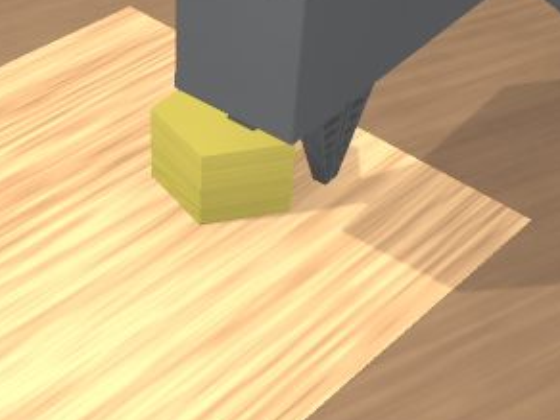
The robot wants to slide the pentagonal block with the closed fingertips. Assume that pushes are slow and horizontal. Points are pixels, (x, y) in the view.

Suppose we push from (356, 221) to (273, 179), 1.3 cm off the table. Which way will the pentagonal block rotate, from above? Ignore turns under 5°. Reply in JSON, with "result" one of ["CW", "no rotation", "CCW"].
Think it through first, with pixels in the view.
In the view, it goes mostly left.
The center of mass is at (229, 146). Projected to the push's height, it's at (228, 156).
The push's line passes through the center of mass.
Pushing left, through the center of mass, slides it with almost no turn.
Answer: {"result": "no rotation"}
